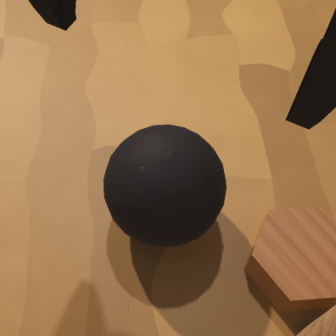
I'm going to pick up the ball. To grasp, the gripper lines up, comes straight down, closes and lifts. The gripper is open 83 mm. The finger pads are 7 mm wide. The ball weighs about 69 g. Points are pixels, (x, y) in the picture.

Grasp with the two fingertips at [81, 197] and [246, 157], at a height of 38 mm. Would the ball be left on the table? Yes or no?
No
